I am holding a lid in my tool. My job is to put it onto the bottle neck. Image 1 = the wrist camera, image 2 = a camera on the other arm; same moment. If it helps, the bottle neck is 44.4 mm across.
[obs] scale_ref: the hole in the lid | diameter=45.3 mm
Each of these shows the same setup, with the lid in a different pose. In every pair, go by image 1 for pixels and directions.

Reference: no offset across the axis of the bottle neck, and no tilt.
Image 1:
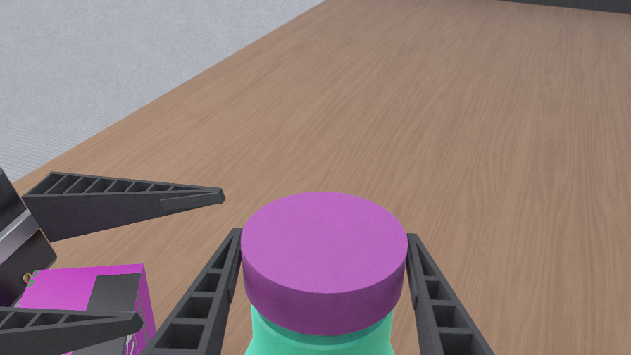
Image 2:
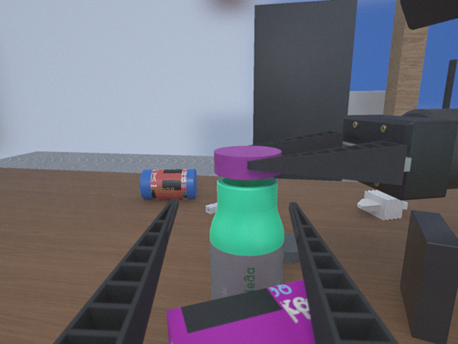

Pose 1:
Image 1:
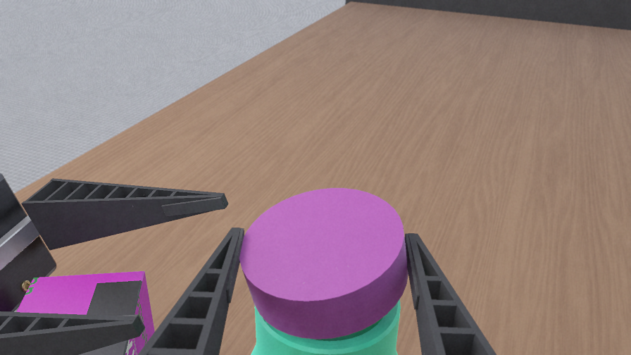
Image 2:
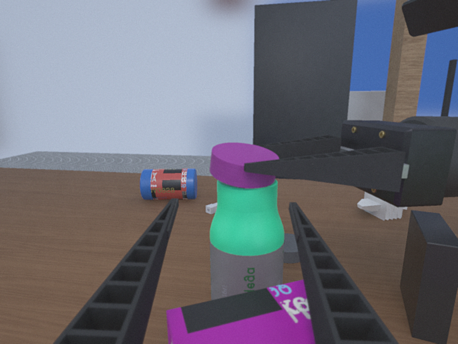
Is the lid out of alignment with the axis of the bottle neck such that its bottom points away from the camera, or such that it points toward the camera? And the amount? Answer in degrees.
away, 6°
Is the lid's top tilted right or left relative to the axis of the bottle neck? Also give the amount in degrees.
left, 11°
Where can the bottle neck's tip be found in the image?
(327, 296)
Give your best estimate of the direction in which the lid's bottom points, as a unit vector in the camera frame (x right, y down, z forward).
[0.18, 0.81, 0.56]
